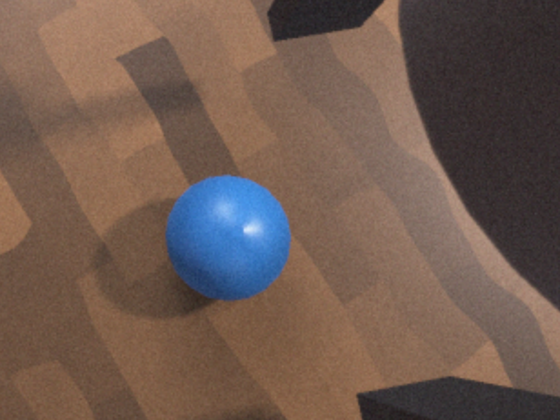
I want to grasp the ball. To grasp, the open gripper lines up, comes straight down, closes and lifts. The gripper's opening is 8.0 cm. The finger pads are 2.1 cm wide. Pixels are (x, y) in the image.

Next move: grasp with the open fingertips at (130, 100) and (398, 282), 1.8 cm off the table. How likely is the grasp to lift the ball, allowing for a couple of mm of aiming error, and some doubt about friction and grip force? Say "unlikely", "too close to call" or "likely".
too close to call
